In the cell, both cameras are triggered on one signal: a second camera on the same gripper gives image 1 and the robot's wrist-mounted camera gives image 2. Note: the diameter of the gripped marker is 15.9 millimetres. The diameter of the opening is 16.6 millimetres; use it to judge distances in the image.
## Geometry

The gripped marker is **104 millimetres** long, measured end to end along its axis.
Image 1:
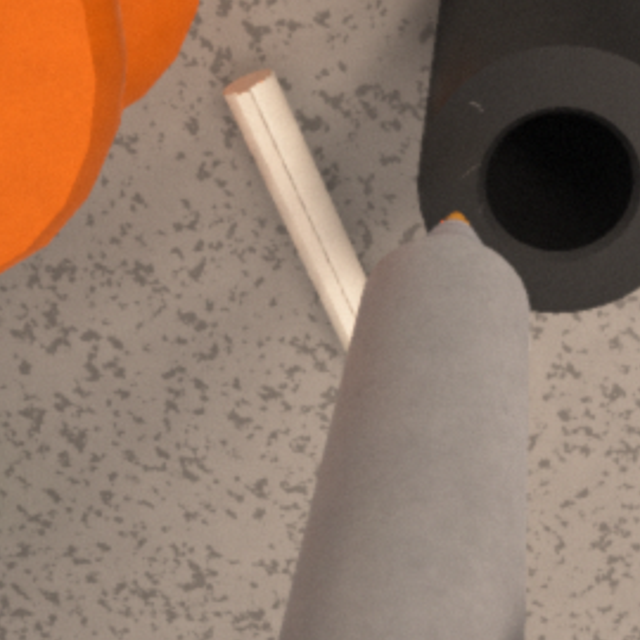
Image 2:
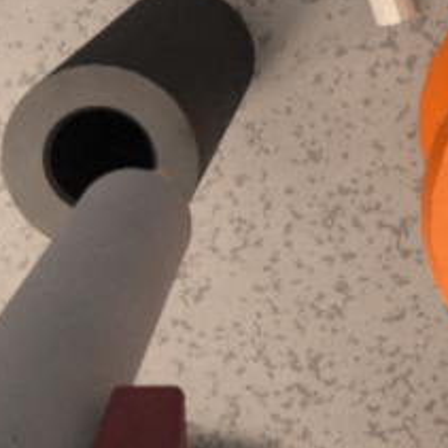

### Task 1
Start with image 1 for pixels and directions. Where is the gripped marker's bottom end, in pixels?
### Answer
(456, 219)
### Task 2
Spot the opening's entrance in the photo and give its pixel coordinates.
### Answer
(559, 187)
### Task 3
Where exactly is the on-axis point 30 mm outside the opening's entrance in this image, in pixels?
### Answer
(572, 313)
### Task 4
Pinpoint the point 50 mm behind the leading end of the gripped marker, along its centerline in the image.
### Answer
(422, 488)
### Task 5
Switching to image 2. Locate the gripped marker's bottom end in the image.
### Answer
(161, 174)
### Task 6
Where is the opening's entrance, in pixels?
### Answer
(99, 161)
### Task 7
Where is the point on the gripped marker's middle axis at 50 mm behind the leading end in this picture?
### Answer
(85, 314)
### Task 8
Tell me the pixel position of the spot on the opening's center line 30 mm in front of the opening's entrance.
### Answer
(44, 229)
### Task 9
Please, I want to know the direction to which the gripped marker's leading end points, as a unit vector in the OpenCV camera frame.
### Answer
[-0.02, -0.19, 0.98]
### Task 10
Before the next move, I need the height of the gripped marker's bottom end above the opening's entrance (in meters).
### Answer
0.007 m
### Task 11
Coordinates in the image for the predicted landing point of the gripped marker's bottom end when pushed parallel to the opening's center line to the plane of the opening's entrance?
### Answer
(170, 159)
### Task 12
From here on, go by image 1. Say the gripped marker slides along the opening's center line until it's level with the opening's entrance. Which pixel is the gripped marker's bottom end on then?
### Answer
(458, 192)
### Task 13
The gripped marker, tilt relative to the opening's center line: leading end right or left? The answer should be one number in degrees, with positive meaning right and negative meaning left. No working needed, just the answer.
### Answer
2
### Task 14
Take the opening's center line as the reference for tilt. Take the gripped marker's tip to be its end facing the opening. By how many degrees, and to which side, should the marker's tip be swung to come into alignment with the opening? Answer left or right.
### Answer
2 degrees, left
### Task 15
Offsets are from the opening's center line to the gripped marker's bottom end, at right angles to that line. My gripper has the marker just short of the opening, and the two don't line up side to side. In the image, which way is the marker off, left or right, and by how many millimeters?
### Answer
Left, 11 mm
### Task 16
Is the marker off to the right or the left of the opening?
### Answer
It's off to the left.
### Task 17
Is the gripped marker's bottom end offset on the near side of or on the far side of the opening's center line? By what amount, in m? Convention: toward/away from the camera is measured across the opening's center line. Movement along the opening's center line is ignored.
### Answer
0.000 m
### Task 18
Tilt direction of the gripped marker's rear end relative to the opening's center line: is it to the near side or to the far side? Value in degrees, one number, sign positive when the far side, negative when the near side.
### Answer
0
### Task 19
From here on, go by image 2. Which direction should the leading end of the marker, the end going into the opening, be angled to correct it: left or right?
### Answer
right
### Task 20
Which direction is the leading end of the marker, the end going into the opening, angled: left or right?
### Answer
left
